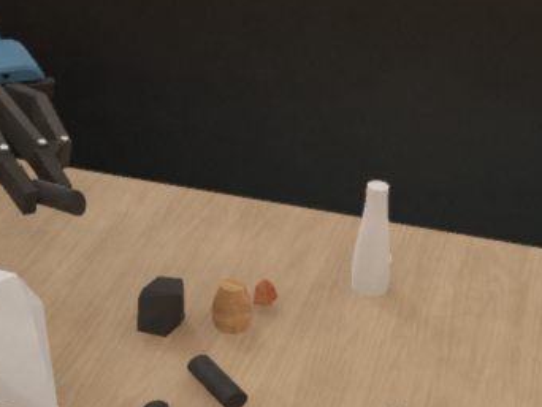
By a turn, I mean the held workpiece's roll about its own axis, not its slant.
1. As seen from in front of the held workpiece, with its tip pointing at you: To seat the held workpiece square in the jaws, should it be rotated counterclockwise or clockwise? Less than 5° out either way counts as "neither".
clockwise
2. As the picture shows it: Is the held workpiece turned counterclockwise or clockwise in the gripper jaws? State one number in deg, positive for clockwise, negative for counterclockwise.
-17
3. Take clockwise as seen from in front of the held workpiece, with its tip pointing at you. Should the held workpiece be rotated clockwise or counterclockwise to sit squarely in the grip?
clockwise
